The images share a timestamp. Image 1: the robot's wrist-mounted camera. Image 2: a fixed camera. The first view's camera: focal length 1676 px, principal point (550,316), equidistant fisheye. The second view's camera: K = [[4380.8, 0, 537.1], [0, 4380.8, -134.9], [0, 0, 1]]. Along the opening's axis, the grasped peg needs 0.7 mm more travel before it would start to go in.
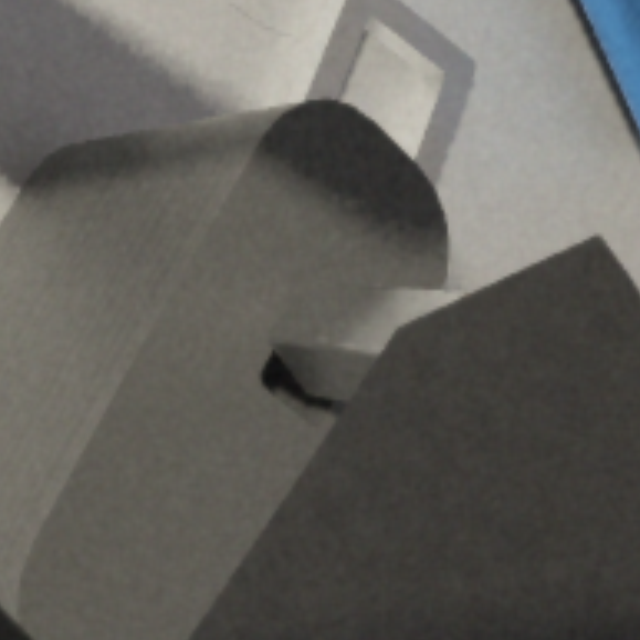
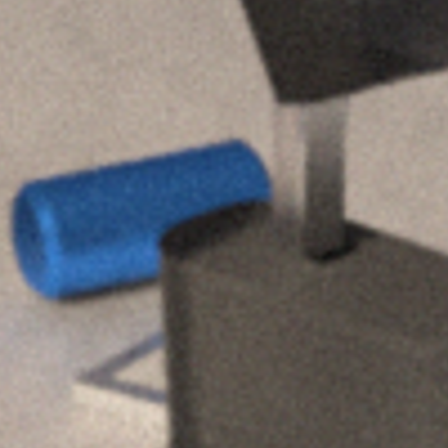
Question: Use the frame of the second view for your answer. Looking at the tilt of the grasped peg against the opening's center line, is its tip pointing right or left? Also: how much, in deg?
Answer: left, 3°
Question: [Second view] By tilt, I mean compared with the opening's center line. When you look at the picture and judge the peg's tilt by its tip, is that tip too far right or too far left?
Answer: The tip is too far left.
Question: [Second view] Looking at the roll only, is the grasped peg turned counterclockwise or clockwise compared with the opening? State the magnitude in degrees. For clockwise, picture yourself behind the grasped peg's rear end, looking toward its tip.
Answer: clockwise, 13°
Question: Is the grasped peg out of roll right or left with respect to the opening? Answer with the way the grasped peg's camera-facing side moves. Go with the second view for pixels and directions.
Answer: left
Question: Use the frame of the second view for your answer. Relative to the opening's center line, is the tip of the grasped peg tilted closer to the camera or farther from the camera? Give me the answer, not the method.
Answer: farther
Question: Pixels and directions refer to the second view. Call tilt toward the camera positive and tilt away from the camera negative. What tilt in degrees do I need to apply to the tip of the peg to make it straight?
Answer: +6°
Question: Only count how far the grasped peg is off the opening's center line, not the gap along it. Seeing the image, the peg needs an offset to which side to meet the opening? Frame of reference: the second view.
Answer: The right
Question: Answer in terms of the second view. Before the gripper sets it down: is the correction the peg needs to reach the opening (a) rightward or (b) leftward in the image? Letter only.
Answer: a
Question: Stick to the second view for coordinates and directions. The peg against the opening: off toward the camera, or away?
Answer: away
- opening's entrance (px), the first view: (308,367)
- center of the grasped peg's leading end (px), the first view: (315,338)
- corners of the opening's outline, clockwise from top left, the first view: (298,302), (357,354), (317,431), (256,380)
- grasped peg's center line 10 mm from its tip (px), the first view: (372,345)
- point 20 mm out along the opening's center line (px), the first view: (443,370)
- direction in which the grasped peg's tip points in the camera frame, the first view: [-0.65, -0.06, 0.75]
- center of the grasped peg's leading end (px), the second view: (307,242)
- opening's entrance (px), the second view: (325,248)
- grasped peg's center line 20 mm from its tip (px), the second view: (309,127)
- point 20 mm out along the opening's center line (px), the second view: (320,128)
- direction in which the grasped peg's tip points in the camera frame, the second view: [-0.04, 0.92, 0.40]
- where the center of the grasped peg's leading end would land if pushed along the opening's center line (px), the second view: (307,246)
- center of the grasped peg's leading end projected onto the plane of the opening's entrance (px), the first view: (311,338)
